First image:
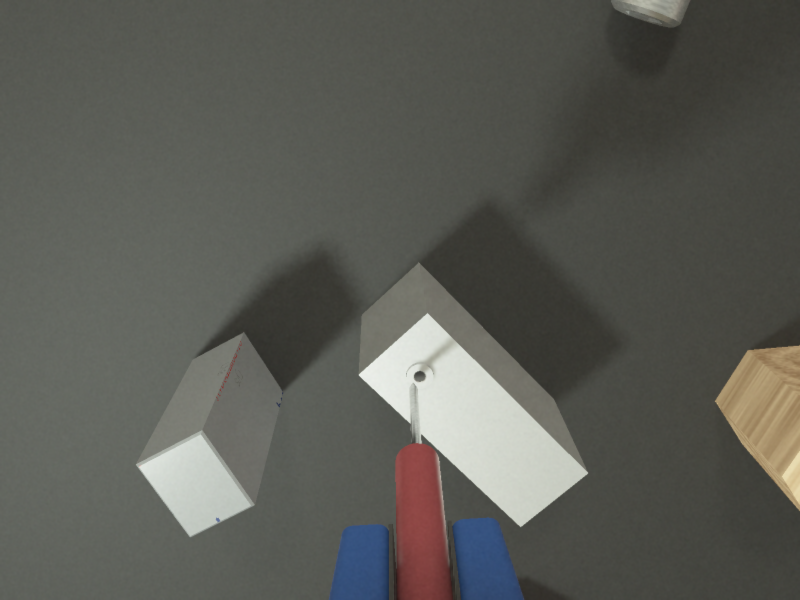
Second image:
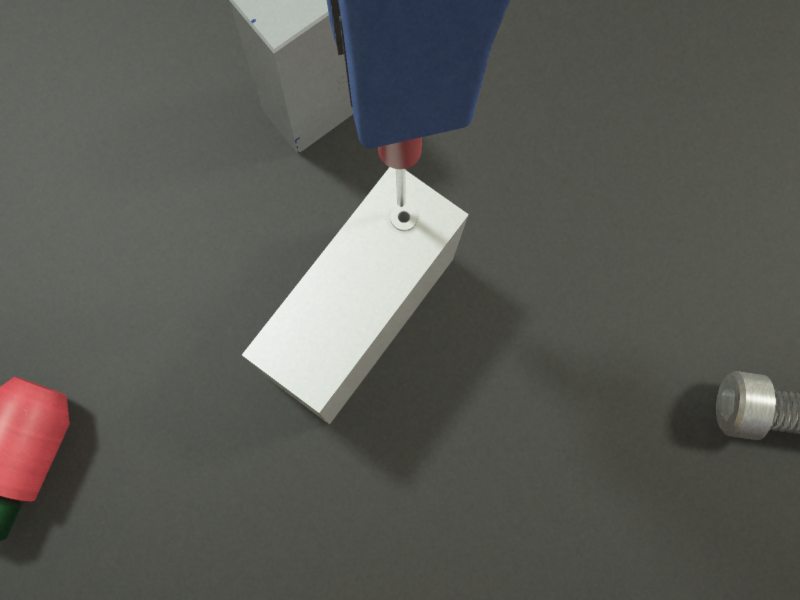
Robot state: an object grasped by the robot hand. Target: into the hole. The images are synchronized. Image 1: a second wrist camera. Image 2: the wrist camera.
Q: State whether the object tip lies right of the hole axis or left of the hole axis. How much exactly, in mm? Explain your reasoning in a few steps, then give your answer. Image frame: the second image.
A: Leading end at (401, 206), hole at (403, 216)
Gap along the axis ≈ 2.8 mm
Pushed straight in, it lands at (401, 210)
Its miss has a component of 3.6 px left
Scale that way ≈ 3.99 px/mm
Offset = 3.6 / 3.99 = 0.9 mm
Answer: left, 0.9 mm

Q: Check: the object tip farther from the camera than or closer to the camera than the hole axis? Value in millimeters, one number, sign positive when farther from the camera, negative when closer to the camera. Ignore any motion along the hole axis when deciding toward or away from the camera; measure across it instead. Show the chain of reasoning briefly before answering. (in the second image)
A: The second image: leading end at (401, 206), hole at (403, 216)
The first image: leading end at (412, 383), hole at (419, 376)
Let g be the gap along the axis, d the offset away from the second image's camera, and s the offset to the right in the second image
s ≈ -0.9 mm
In the second image it looks 2.4 mm out along the axis: 0.31 g + 0.95 d + 0.01 s = 2.4
In the first image it looks 1.3 mm out along the axis: 0.41 g - 0.34 d - 0.84 s = 1.3
Solving: g = 2.7 mm, d = 1.7 mm
Answer: 1.7

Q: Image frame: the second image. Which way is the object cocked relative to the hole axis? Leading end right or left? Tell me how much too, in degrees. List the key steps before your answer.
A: Leading end at (401, 206)
30 mm back along its center line: (400, 159)
If it were straight, that would be at (405, 161)
The difference has a component of 5.5 px left
At about 4.72 px/mm, that's 5.5 / 4.72 = 1.2 mm
Its tail end leans asin(1.2 / 30) = 2° that way, so its leading end points right
Answer: right, 2°

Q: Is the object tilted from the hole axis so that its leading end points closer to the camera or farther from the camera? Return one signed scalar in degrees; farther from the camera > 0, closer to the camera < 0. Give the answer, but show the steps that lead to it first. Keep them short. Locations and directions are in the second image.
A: If it were straight, the object would be seen about 19° from end-on
It's seen about 19° from end-on
Its tail end leans 19 - 19 = 0°
Answer: 0
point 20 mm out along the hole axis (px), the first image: (424, 413)
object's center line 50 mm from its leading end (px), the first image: (419, 503)
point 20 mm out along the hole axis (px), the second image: (406, 189)
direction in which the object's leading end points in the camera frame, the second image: [0.01, 0.22, 0.98]
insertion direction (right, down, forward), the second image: [-0.03, 0.21, 0.98]
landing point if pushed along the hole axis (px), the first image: (412, 378)

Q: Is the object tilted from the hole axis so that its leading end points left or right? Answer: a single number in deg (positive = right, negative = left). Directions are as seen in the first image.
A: 1

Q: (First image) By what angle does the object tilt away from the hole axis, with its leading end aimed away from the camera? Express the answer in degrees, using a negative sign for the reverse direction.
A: -2
